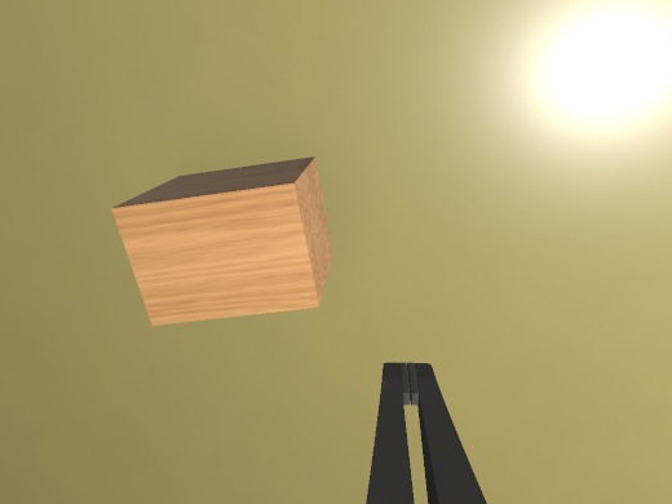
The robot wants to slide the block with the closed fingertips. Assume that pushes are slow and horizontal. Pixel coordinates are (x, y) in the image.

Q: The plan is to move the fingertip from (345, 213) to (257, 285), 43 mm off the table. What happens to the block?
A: It slides, and turns clockwise by about 35° (seen from above).
